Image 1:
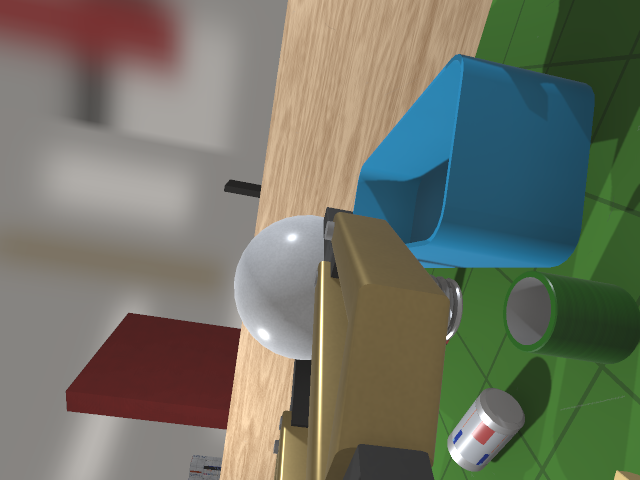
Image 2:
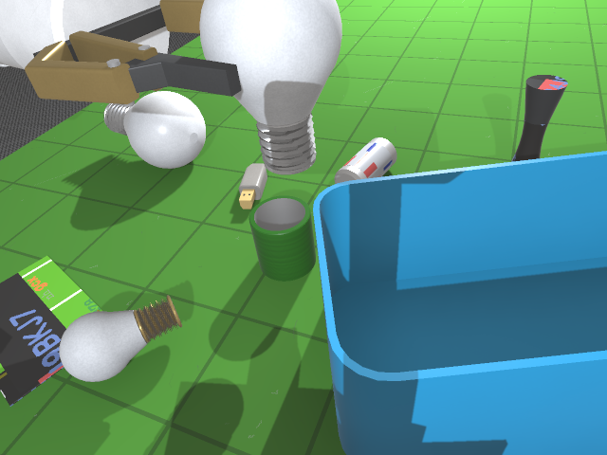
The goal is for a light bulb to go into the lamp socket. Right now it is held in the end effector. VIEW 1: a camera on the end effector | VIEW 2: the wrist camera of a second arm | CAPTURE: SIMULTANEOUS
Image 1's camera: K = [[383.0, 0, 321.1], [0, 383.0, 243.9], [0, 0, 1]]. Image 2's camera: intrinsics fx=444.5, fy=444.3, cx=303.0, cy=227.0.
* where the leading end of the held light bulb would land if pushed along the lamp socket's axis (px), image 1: (511, 319)

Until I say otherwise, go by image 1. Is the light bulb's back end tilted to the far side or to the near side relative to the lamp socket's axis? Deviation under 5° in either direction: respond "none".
none
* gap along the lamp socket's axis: 27.6 mm

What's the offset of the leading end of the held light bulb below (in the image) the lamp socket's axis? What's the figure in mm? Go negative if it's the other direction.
4.6
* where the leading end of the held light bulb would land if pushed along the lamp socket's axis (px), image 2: (296, 206)
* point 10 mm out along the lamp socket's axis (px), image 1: (502, 306)

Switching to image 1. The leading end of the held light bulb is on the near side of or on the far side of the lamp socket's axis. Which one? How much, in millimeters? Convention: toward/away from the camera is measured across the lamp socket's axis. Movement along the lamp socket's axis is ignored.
9.0 mm to the far side

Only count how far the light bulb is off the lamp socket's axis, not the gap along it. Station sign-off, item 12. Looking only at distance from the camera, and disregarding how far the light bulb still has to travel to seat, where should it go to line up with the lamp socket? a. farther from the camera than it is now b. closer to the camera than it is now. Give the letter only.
b
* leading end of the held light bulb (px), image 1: (448, 309)
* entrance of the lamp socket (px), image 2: (279, 213)
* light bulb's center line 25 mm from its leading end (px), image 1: (389, 299)
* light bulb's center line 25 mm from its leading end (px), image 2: (283, 113)
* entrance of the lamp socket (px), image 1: (526, 310)
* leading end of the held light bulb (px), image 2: (290, 160)
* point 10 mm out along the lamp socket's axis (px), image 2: (276, 198)
